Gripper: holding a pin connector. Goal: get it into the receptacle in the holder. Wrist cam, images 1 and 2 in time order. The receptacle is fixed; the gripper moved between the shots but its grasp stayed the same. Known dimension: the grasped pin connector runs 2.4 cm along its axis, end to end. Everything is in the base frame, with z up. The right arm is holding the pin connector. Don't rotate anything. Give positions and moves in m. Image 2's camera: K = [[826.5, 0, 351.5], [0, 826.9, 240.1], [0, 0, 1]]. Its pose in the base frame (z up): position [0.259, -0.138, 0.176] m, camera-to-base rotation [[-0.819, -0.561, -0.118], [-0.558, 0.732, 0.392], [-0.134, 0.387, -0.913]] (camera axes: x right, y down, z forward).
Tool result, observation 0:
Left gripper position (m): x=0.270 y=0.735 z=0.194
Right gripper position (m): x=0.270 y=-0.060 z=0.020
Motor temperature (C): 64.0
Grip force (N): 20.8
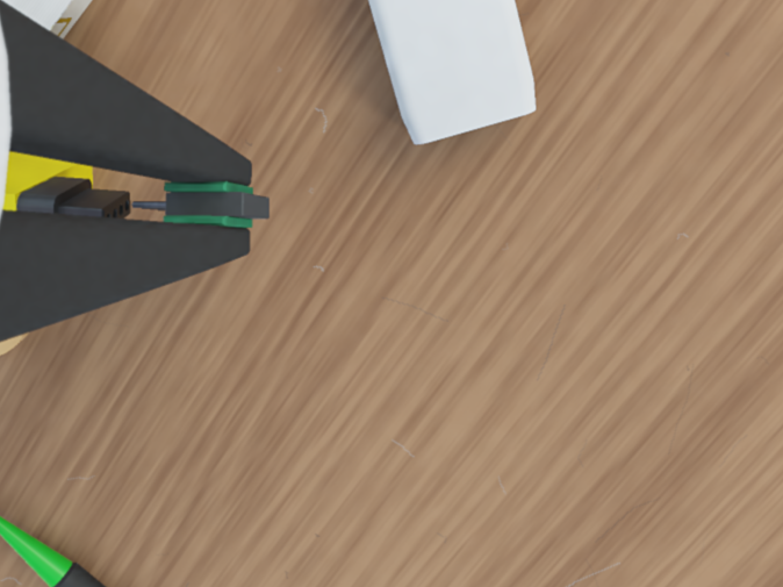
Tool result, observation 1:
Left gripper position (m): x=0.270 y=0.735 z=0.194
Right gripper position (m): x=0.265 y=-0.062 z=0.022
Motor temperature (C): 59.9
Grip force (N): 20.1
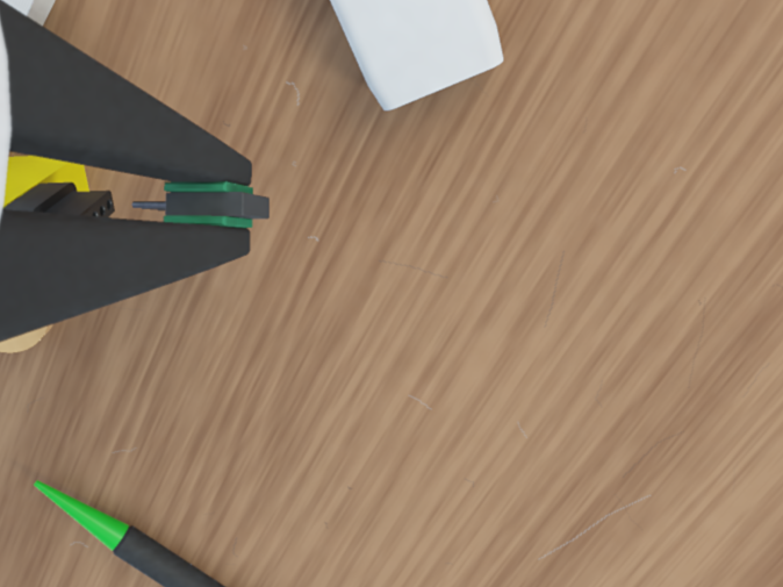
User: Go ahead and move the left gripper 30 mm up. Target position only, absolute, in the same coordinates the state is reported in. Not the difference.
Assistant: x=0.270 y=0.735 z=0.224
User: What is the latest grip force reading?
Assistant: 20.1 N
